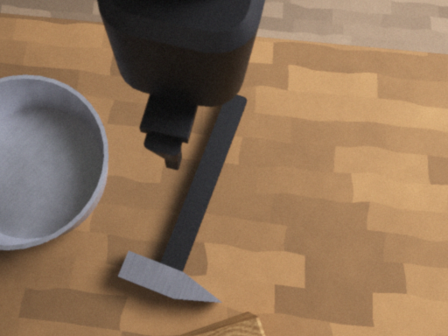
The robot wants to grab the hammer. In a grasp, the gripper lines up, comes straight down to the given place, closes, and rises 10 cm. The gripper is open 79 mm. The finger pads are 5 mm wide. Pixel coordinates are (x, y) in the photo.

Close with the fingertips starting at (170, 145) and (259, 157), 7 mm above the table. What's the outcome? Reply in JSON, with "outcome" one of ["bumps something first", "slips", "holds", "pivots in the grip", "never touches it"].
{"outcome": "pivots in the grip"}
